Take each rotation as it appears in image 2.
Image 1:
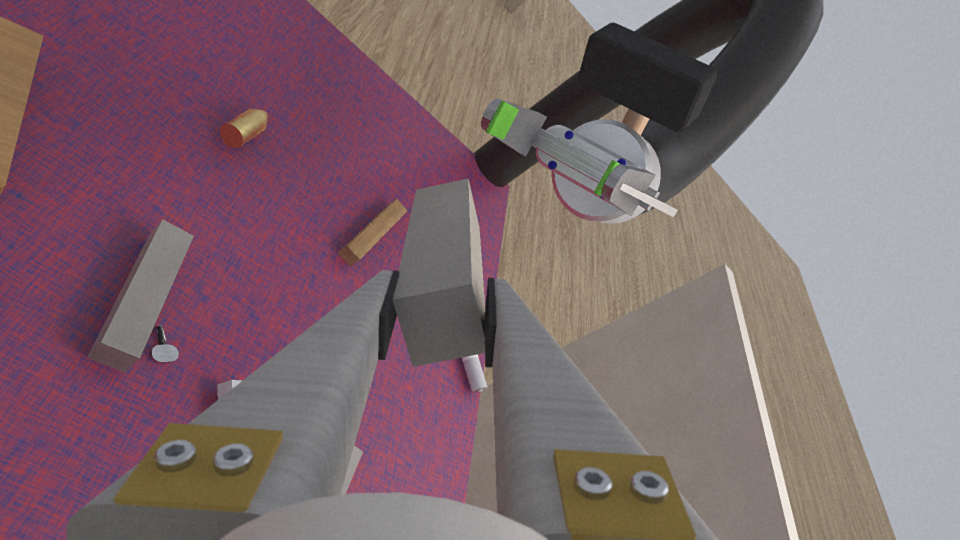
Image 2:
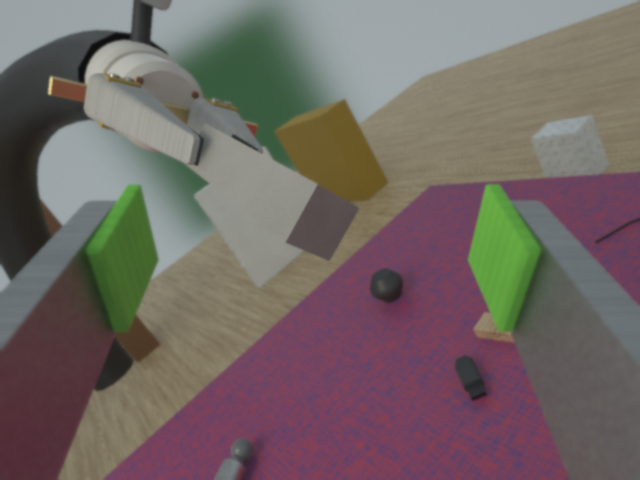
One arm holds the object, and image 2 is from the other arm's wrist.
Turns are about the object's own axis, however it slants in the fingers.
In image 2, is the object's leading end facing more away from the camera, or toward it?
toward
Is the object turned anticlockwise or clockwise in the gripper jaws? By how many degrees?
clockwise, 16.5°
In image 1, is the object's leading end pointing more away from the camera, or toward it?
away
